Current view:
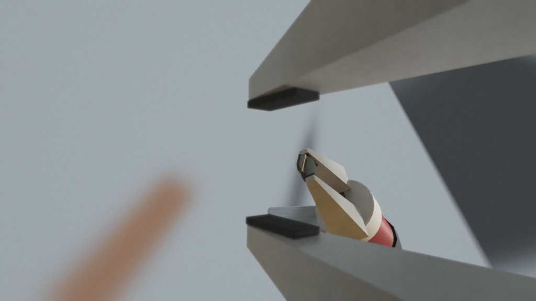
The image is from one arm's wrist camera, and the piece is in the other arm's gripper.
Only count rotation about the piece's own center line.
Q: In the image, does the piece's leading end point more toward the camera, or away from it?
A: Toward

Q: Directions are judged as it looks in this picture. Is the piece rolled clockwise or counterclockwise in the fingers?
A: Clockwise

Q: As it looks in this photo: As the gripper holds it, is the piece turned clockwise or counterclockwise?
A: Clockwise
